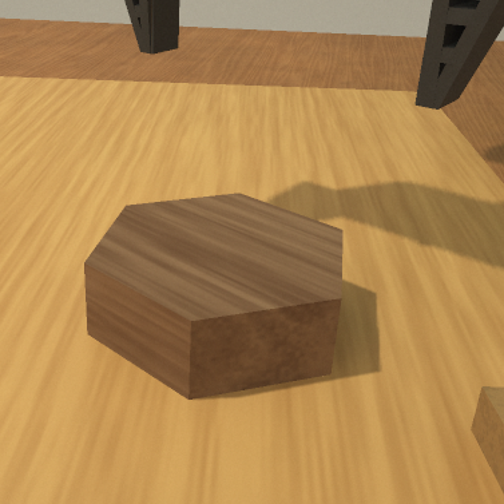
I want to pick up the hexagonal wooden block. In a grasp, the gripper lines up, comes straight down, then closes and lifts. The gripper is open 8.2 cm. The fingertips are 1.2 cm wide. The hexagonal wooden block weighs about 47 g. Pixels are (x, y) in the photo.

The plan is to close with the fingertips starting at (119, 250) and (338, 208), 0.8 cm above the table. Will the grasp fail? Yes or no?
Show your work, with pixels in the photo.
Way in: a finger hits the hexagonal wooden block at (120, 213).
Answer: Yes
